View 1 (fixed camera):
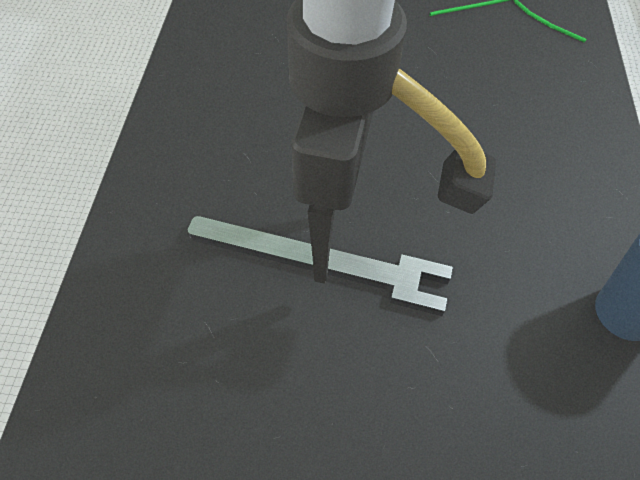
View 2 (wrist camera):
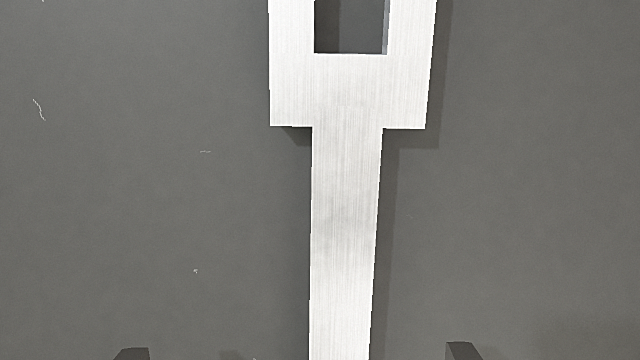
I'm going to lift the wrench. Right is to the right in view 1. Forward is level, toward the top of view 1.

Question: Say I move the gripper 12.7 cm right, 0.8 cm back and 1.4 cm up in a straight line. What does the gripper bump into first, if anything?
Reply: Nothing
